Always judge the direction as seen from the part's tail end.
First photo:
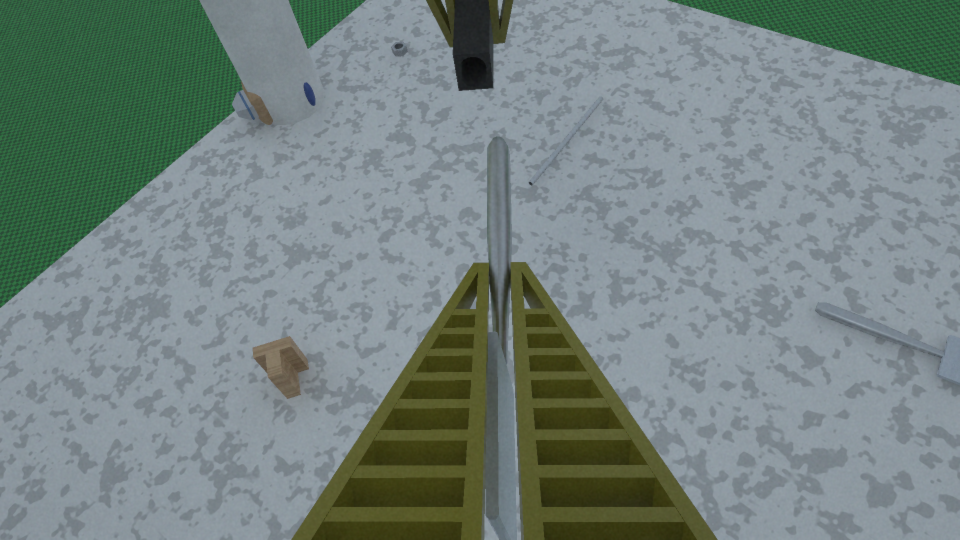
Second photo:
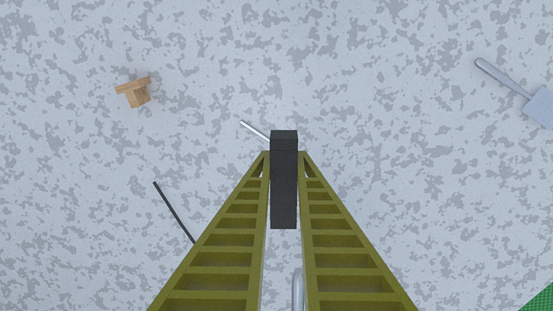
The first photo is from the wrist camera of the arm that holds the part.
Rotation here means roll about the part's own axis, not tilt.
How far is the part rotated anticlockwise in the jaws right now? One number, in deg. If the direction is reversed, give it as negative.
+7

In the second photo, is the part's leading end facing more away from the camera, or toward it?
Toward
